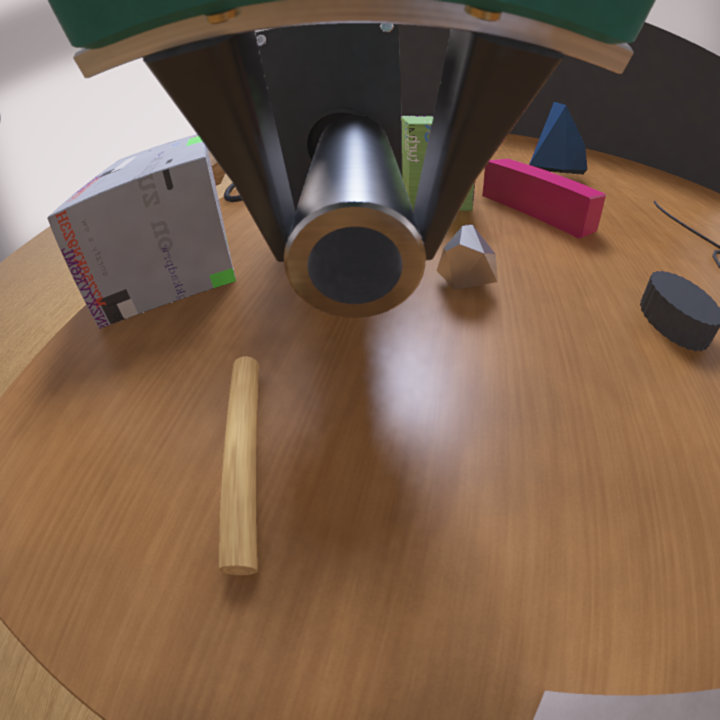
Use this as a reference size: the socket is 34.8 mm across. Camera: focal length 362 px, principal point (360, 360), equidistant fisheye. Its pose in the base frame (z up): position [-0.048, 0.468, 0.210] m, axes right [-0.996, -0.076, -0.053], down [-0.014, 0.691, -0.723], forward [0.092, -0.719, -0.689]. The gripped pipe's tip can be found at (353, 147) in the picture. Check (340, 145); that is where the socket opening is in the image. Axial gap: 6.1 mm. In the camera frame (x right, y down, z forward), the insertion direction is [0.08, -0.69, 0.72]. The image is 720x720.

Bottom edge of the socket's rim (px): (341, 176)
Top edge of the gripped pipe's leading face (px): (353, 114)
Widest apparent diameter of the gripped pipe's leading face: 70 px
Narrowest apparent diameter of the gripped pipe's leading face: 64 px
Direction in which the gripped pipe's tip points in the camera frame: [-0.02, -0.75, 0.66]
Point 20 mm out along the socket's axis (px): (335, 152)
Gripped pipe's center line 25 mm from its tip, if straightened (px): (348, 157)
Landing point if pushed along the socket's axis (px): (355, 145)
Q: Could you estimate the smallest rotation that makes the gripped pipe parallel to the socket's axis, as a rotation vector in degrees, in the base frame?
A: [5, 0, -5]
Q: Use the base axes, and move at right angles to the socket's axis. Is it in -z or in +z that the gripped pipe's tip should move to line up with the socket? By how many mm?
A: 0.7 mm +z
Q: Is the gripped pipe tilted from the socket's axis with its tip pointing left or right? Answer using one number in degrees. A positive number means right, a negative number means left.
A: -6
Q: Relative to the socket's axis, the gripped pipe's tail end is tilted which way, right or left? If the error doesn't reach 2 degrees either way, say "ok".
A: Right
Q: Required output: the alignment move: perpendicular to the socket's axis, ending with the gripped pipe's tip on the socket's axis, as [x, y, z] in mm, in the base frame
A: [7.1, 0.0, 0.7]
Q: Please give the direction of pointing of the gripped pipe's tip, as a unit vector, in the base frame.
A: [0.09, -0.99, 0.09]
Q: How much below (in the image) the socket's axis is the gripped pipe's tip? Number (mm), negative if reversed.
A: 0.3
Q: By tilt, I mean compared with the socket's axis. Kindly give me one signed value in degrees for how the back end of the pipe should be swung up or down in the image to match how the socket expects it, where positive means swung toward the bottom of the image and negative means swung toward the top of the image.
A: -5°
